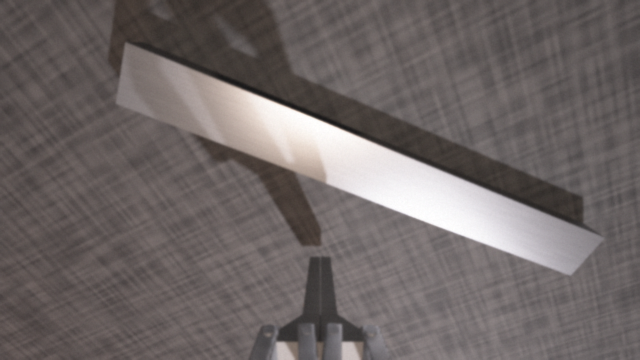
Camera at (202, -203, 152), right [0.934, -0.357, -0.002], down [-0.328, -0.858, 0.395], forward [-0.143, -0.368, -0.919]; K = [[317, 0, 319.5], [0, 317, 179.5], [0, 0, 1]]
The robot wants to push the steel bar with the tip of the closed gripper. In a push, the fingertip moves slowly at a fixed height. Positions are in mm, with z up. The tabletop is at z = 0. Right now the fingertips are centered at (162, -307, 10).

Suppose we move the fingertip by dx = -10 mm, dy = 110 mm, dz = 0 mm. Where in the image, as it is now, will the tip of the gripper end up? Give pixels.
(206, 75)

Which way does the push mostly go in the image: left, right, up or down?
up

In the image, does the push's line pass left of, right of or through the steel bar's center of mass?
Left of it

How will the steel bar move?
It slides, and turns clockwise by about 10° (seen from above).

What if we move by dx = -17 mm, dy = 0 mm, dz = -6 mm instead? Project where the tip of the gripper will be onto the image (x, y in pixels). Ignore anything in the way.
(292, 267)
